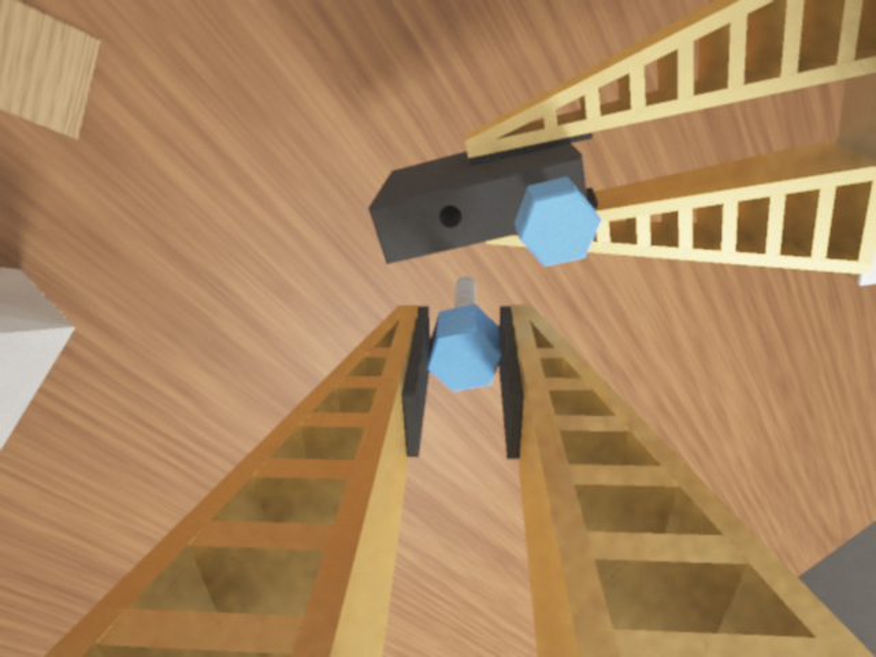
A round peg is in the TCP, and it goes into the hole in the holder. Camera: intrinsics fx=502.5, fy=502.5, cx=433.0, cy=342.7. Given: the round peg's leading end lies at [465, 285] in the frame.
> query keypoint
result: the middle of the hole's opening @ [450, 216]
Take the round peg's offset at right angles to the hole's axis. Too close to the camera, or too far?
Too far.

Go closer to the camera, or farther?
Closer.

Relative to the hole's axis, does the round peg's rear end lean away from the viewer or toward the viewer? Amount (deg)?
0°

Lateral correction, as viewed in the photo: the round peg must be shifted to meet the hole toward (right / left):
Left
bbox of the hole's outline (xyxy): [439, 205, 461, 227]
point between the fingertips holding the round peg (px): [464, 332]
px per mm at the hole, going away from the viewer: 3.8
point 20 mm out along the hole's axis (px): [447, 242]
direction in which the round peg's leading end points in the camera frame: [0.06, -0.51, 0.86]
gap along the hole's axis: 0 mm
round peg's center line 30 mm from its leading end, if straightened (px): [464, 339]
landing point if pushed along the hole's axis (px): [465, 285]
